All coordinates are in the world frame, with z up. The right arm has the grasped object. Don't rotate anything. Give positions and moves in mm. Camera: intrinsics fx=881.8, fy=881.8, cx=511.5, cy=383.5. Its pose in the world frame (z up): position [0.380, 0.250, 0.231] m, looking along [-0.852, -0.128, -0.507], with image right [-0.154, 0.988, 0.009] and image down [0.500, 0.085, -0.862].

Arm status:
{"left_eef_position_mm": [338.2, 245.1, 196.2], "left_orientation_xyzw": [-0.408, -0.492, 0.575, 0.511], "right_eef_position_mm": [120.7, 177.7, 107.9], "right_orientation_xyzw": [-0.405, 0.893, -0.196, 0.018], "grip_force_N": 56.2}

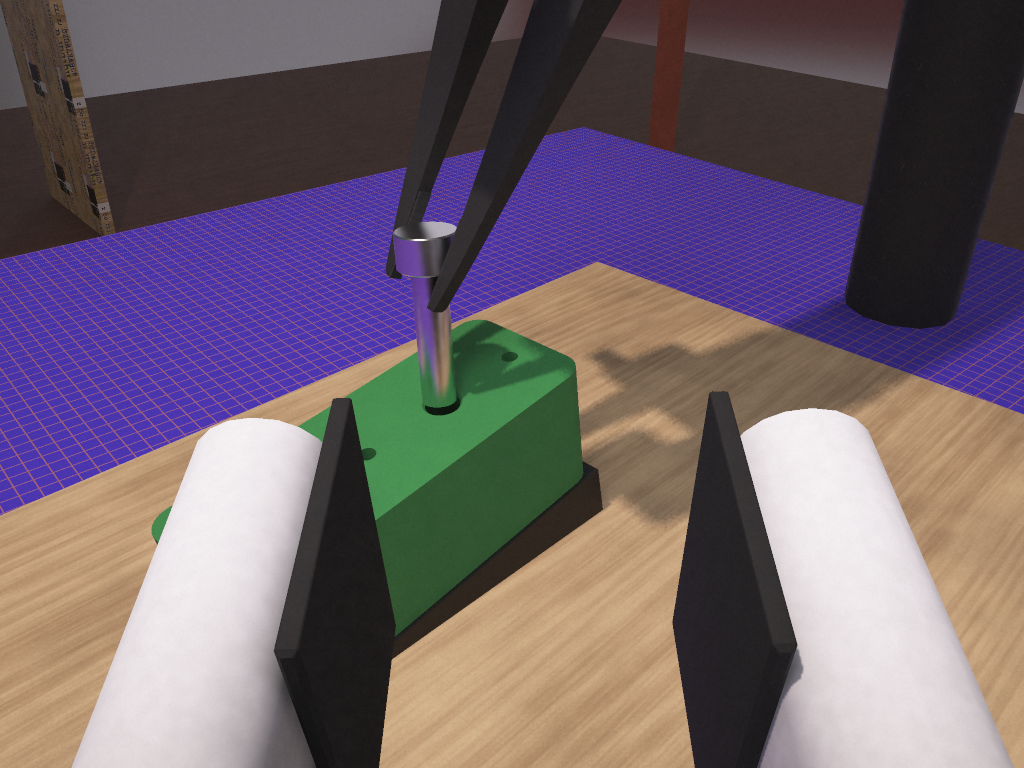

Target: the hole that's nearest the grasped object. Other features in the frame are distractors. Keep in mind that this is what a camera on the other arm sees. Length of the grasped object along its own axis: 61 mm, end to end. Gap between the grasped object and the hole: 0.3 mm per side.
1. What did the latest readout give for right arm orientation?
[-0.405, 0.893, -0.196, 0.018]
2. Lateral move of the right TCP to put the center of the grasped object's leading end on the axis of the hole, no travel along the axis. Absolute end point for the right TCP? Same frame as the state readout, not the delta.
[120.7, 178.5, 108.0]
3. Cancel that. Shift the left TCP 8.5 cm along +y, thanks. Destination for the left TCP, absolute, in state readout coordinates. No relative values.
[338.2, 330.1, 196.2]
